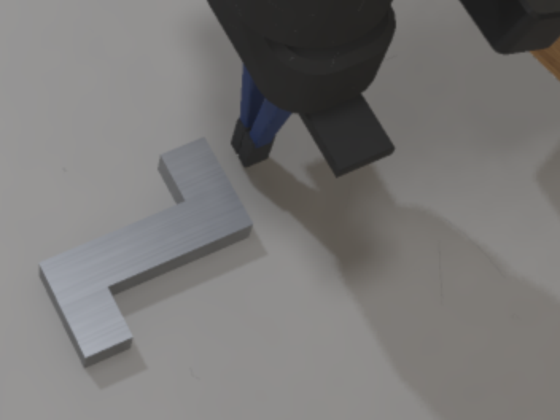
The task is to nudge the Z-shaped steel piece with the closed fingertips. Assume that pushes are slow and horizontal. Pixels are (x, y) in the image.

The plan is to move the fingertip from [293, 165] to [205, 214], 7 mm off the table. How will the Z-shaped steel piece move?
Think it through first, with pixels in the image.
In the image, it goes mostly left.
The center of mass is at [145, 249].
The push's line passes through the center of mass.
Pushing left, through the center of mass, slides it with almost no turn.
Answer: It slides along with almost no turn.
